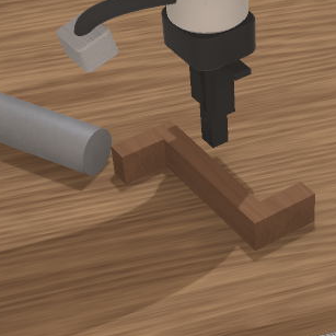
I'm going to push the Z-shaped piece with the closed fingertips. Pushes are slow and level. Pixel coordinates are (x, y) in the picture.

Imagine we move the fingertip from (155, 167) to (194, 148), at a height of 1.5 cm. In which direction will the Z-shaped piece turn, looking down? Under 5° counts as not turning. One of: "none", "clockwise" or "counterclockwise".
clockwise

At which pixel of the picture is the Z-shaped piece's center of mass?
(211, 183)

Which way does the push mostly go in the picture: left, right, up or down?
right
